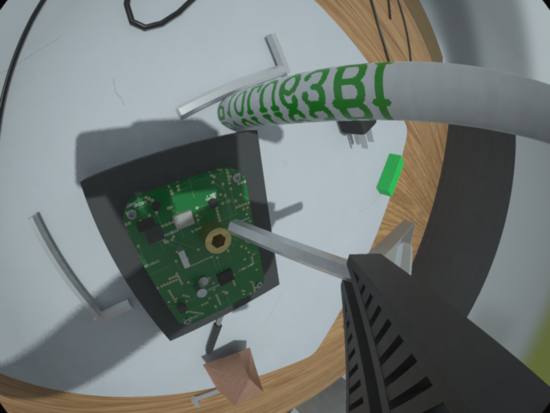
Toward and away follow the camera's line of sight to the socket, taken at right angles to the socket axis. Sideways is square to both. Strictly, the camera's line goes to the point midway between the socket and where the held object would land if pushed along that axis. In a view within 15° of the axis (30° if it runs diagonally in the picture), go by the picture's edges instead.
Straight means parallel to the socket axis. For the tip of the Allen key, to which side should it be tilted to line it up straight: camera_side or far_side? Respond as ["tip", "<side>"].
["tip", "far_side"]

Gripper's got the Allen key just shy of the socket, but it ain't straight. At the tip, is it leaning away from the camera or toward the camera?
Toward

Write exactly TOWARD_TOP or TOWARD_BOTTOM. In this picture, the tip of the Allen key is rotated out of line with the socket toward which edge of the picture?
TOWARD_BOTTOM

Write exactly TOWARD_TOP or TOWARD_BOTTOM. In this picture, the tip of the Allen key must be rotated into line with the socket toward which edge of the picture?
TOWARD_TOP

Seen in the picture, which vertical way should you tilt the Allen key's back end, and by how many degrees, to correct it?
Down, 15°

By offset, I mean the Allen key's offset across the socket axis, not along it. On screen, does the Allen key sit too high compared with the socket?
Yes

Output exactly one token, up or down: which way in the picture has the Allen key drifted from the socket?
up
